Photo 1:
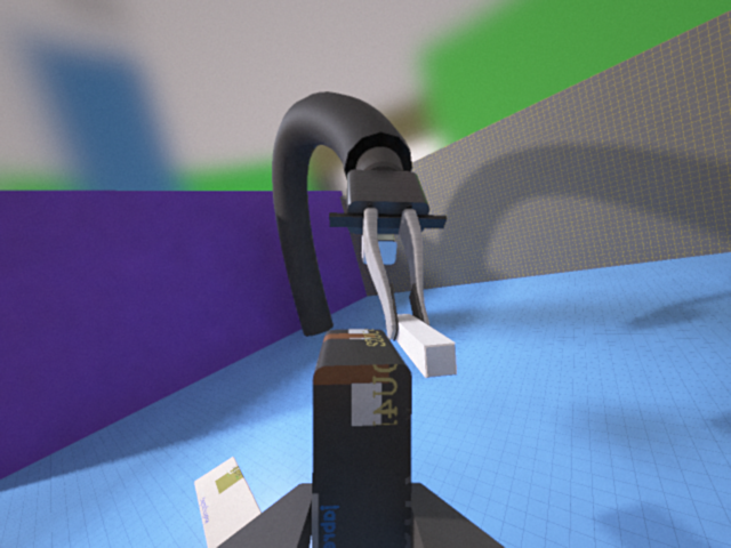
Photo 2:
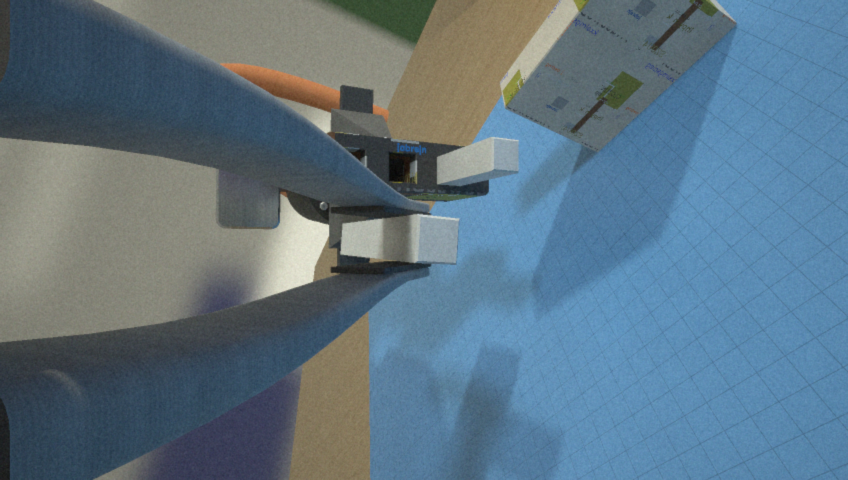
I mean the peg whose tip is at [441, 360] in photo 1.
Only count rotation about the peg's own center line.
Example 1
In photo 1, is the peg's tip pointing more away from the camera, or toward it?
toward

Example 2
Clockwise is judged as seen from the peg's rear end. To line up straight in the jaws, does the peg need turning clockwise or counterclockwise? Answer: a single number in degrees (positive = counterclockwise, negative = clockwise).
4

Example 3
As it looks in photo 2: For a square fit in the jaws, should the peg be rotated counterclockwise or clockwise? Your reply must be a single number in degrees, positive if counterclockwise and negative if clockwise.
4
